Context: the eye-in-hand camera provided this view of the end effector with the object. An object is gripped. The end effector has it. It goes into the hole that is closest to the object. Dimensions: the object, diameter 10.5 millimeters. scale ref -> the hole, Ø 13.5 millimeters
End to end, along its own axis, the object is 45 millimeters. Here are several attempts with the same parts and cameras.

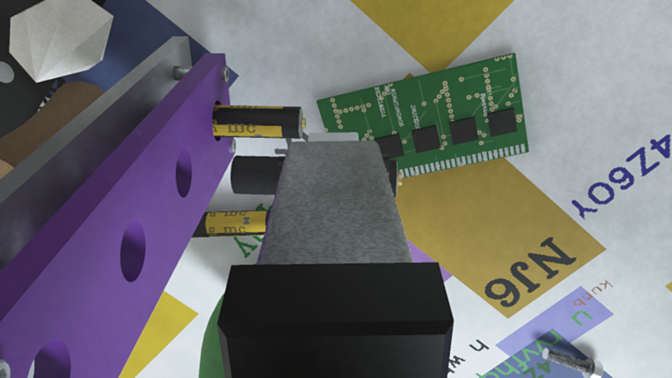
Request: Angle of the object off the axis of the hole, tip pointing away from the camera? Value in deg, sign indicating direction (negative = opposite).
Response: 0
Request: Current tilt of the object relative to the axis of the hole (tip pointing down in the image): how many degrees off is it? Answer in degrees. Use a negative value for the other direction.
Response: 0
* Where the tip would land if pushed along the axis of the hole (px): (183, 173)

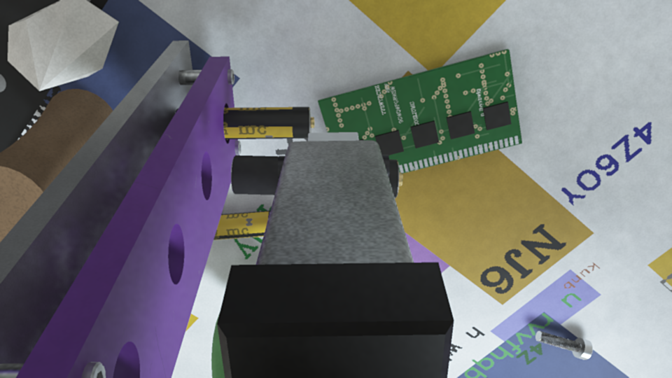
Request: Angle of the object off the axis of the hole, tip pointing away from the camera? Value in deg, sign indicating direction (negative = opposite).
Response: 0
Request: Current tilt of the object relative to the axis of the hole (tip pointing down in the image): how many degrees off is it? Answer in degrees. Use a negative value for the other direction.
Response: -2
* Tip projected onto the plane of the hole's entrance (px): (203, 174)

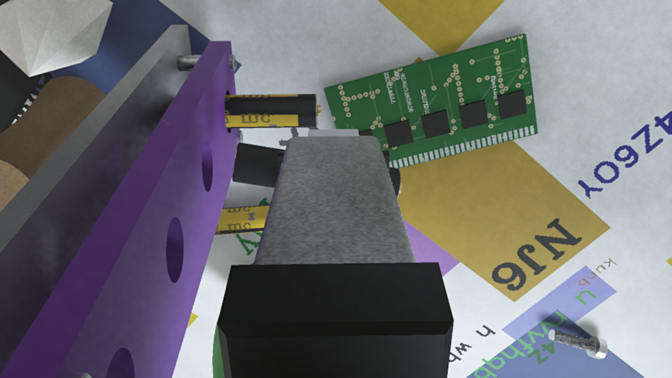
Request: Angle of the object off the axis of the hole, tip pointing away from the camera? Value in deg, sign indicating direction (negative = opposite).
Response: -8
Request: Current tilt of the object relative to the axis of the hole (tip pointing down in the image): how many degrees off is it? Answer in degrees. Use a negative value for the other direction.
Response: -10
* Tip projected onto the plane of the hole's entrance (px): (209, 162)

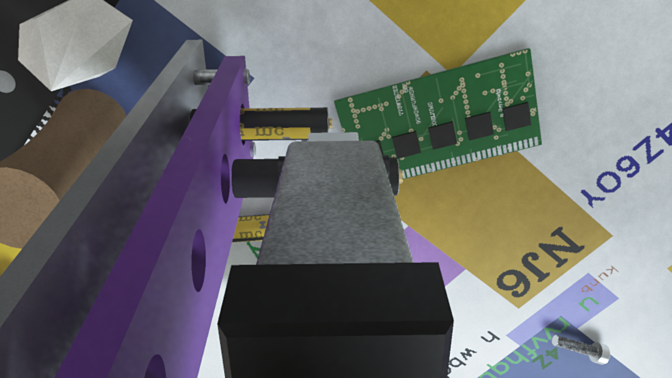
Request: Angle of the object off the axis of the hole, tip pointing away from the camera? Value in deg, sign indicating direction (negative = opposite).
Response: 0
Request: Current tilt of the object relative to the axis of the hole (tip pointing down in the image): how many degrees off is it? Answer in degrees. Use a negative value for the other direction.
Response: 0
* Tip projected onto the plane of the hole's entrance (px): (225, 178)

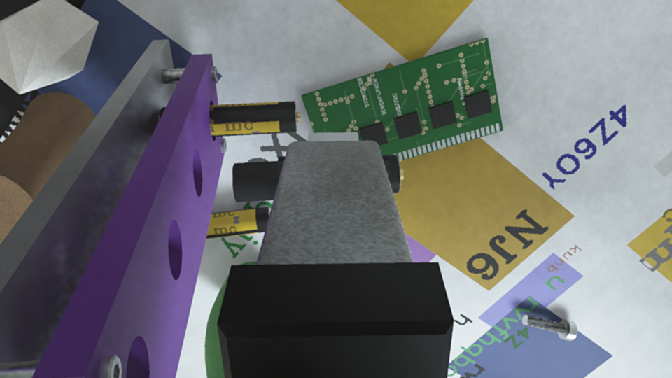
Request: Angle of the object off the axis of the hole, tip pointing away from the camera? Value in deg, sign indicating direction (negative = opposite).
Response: 0
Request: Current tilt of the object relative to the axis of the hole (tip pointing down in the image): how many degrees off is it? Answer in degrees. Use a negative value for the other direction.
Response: 0
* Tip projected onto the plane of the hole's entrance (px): (194, 184)

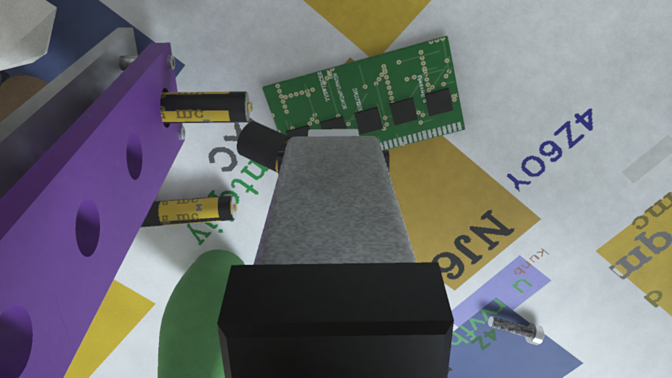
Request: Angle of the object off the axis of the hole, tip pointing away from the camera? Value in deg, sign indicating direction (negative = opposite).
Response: +23
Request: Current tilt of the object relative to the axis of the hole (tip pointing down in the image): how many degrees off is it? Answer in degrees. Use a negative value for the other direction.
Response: -23
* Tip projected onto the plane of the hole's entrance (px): (134, 139)

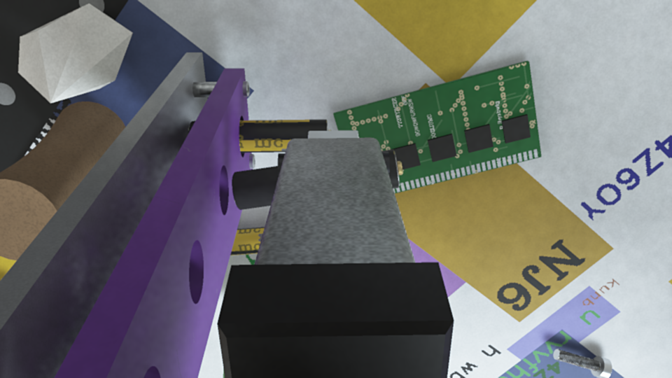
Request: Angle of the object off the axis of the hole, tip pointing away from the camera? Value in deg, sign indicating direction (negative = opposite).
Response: +5
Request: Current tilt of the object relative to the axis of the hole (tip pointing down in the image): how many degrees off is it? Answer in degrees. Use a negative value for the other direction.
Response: +7
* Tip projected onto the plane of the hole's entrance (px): (226, 191)
